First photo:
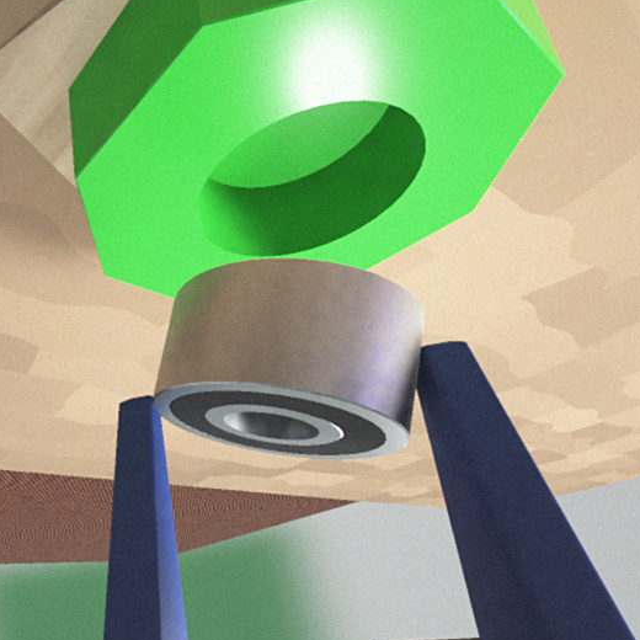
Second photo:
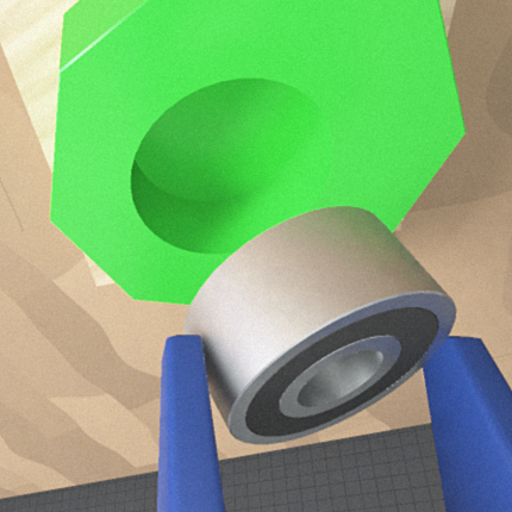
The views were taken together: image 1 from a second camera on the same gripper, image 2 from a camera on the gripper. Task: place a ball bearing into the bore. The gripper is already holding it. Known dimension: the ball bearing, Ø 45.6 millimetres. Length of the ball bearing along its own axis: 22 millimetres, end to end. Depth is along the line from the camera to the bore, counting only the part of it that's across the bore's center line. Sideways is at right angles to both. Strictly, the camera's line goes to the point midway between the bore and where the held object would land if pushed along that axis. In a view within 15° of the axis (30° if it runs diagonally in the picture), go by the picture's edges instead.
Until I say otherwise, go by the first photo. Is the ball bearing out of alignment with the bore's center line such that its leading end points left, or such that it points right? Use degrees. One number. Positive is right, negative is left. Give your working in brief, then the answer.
Leading end at [289, 320]
20 mm back along its center line: [272, 416]
If it were straight, that would be at [308, 416]
The difference has a component of 35.2 px left
At about 5.68 px/mm, that's 35.2 / 5.68 = 6.2 mm
Its back end leans asin(6.2 / 20) = 18° that way, so its leading end points right
Answer: 18
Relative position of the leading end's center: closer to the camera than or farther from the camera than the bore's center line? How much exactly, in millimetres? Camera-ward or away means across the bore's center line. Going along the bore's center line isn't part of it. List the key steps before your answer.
The first photo: leading end at [289, 320], bore at [304, 192]
The second photo: leading end at [283, 298], bore at [229, 179]
Let g be the gap along the axis, d the offset away from the first photo's camera, and s the offset to the right in the first photo
s ≈ -7.8 mm
In the first photo it looks 22.0 mm out along the axis: 0.8 g + 0.6 d + 0.02 s = 22.0
In the second photo it looks 25.9 mm out along the axis: 0.61 g - 0.77 d - 0.19 s = 25.9
Solving: g = 32.3 mm, d = -6.1 mm
Answer: 6.1 mm closer
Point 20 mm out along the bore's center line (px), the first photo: [321, 271]
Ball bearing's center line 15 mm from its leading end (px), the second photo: [320, 352]
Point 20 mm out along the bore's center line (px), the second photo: [241, 238]
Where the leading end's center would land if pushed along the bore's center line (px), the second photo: [260, 198]
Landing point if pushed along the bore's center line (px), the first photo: [262, 187]
